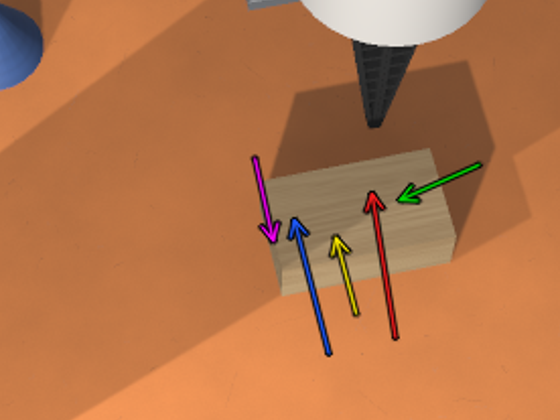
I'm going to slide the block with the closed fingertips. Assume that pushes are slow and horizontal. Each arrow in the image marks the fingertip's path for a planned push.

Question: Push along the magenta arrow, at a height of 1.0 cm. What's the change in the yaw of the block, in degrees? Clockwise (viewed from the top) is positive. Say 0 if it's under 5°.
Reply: -26
